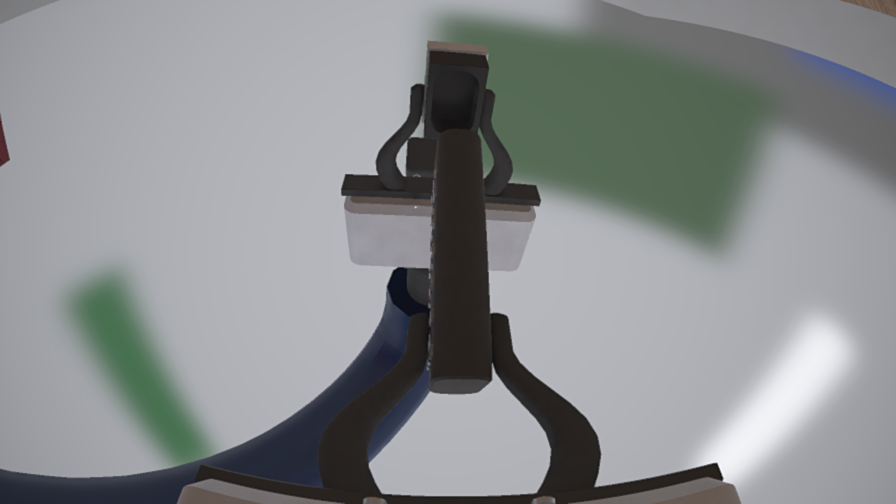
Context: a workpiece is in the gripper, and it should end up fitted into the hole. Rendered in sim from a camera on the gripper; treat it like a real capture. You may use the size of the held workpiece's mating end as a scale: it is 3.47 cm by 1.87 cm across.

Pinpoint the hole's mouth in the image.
(454, 104)
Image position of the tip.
(456, 155)
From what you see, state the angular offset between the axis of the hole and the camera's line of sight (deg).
29°
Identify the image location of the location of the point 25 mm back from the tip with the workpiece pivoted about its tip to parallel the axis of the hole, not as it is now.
(459, 193)
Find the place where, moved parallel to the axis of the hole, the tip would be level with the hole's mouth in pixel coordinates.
(453, 108)
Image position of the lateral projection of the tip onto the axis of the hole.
(458, 150)
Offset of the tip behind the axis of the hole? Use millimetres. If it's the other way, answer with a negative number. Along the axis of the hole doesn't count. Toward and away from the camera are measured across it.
2.5
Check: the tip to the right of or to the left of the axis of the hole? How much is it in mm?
Left, 0.8 mm
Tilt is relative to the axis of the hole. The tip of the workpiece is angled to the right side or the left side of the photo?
It is angled to the right side.
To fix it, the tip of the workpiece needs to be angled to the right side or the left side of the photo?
It needs to be angled to the left side.
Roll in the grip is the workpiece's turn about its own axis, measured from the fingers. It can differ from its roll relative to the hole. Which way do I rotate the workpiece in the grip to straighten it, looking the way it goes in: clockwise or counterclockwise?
counterclockwise
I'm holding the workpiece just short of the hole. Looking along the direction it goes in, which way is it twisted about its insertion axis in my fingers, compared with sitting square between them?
Clockwise
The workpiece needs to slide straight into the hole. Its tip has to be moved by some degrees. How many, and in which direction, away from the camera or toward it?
11 degrees, away from the camera.
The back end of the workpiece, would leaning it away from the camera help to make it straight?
No
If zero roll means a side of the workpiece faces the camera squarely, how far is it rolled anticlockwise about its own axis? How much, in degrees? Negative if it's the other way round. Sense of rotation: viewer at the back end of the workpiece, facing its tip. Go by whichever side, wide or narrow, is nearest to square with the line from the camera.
-7
